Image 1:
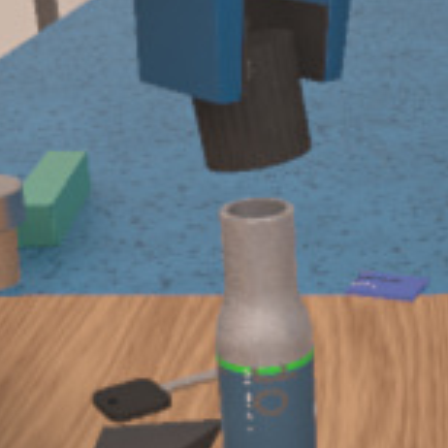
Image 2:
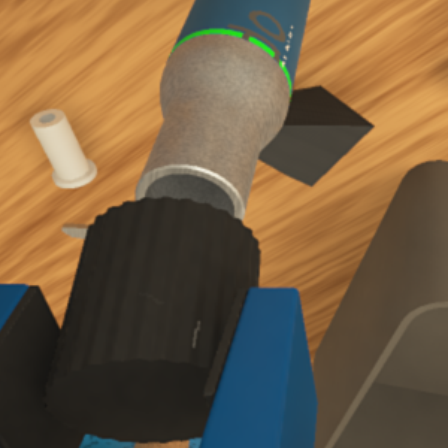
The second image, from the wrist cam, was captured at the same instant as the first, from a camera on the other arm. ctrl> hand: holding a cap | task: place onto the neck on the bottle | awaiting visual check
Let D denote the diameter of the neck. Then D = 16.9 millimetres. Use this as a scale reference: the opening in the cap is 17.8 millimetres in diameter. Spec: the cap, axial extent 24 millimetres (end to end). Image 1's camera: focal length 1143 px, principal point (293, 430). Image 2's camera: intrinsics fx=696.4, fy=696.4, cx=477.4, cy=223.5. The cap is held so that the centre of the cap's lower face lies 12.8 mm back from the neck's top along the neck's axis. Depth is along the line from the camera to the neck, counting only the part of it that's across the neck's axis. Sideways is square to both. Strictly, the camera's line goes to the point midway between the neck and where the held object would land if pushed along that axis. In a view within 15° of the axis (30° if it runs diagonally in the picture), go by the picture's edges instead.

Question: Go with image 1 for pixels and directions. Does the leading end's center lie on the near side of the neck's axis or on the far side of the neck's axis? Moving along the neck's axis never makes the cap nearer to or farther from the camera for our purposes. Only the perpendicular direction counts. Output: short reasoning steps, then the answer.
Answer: Image 1: leading end at (258, 156), neck at (256, 208)
Image 2: leading end at (176, 250), neck at (190, 206)
Let g be the gap along the axis, d the offset away from image 1's camera, and s the offset to the right in image 1
s ≈ 1.2 mm
In image 1 it looks 11.2 mm out along the axis: 0.95 g + 0.3 d = 11.2
In image 2 it looks 6.7 mm out along the axis: 0.71 g + 0.65 d - 0.26 s = 6.7
Solving: g = 12.8 mm, d = -3.2 mm
Answer: Near side

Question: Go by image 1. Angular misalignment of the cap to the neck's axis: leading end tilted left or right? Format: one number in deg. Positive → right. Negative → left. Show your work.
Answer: Leading end at (258, 156)
10 mm back along its center line: (250, 110)
If it were straight, that would be at (256, 110)
The difference has a component of 6.3 px left
At about 4.65 px/mm, that's 6.3 / 4.65 = 1.4 mm
Its rear end leans asin(1.4 / 10) = 8° that way, so its leading end points right
Answer: 8

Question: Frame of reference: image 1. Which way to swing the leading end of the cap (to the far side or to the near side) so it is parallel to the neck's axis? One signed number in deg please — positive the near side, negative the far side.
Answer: -1

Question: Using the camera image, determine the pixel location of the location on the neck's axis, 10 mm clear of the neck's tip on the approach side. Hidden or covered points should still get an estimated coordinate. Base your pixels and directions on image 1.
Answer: (254, 165)

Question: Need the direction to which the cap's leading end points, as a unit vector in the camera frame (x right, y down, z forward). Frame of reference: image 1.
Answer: [0.18, 0.87, 0.46]

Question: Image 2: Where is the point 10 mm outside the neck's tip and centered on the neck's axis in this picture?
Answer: (175, 251)

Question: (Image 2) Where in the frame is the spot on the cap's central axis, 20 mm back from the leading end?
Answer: (156, 373)

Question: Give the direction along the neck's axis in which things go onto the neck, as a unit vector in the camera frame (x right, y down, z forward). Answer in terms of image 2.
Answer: [-0.07, -0.70, 0.71]

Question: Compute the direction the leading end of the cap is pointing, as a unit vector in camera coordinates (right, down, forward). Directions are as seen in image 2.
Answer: [-0.14, -0.77, 0.62]

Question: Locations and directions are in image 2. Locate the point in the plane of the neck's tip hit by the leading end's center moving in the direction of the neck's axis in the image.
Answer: (195, 192)

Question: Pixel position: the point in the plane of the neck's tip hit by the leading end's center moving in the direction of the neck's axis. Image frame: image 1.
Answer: (262, 212)
